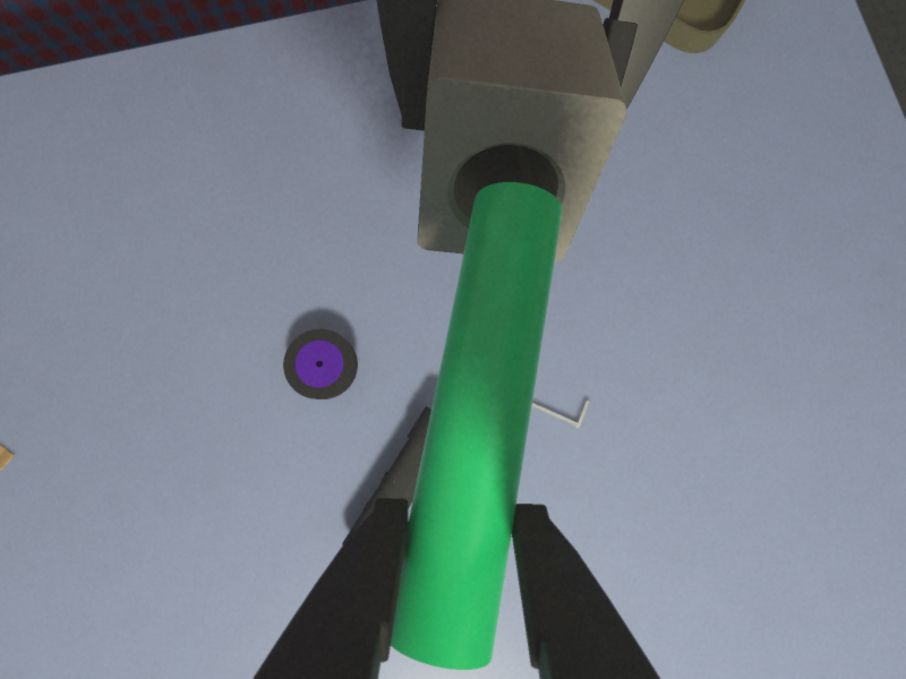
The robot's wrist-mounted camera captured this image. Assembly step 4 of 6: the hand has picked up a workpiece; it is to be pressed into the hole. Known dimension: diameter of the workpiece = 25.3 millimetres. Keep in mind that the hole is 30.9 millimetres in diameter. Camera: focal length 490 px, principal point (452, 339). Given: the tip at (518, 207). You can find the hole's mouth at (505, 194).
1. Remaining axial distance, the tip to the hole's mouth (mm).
6.0 mm
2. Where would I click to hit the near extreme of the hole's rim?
(502, 149)
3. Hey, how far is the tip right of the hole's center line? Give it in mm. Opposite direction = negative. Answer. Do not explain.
+3.4
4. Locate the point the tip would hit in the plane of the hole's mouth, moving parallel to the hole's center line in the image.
(517, 193)
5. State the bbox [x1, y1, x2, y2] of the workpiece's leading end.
[474, 182, 562, 228]
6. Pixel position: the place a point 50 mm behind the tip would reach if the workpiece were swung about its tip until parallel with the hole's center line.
(526, 355)
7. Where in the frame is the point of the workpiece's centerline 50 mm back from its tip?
(487, 376)
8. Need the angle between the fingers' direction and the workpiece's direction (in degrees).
59.1°
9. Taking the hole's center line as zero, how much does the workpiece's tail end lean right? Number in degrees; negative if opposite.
-11.8
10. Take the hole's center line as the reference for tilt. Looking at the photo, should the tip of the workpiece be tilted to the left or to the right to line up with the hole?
To the left.
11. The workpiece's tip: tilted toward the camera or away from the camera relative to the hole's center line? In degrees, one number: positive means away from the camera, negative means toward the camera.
-18.5
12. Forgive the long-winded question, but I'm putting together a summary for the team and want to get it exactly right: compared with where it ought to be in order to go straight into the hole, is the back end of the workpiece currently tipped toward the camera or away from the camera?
Away
